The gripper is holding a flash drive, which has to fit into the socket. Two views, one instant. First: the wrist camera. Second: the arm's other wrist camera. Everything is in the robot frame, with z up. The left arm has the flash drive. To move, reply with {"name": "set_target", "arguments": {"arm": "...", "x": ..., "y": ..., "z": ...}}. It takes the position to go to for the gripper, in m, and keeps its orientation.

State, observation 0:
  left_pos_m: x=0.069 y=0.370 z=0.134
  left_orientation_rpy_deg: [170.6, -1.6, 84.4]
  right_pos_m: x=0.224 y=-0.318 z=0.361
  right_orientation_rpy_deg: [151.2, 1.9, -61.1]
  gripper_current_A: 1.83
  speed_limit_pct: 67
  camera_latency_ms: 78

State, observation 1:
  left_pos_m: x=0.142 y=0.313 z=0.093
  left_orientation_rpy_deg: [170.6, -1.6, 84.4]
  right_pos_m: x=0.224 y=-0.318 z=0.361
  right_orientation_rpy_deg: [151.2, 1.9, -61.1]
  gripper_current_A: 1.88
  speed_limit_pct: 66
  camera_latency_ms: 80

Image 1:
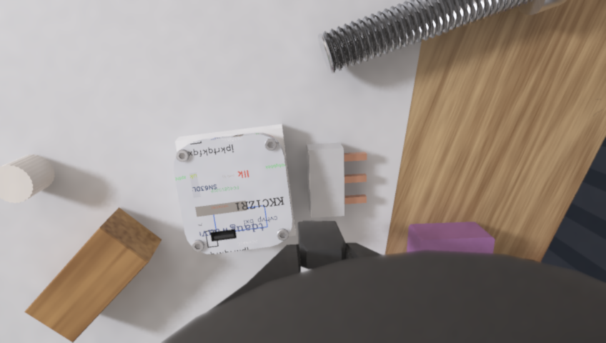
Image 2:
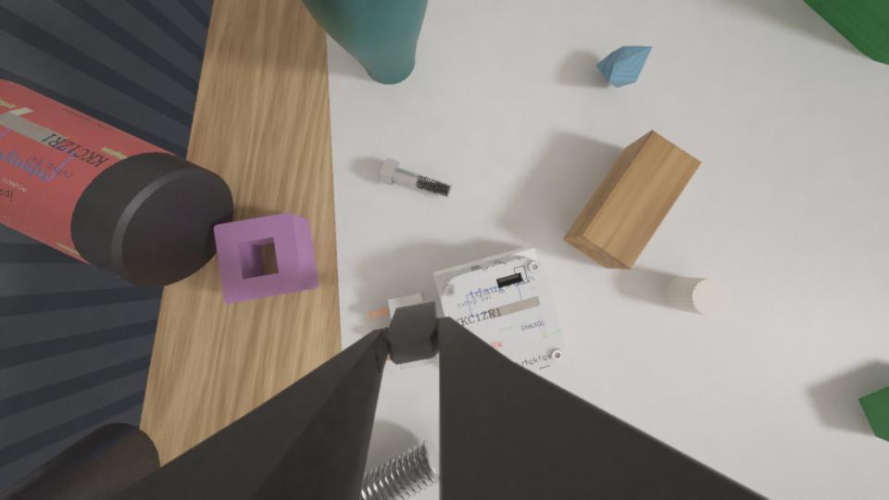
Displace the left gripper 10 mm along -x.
{"name": "set_target", "arguments": {"arm": "left", "x": 0.132, "y": 0.313, "z": 0.093}}
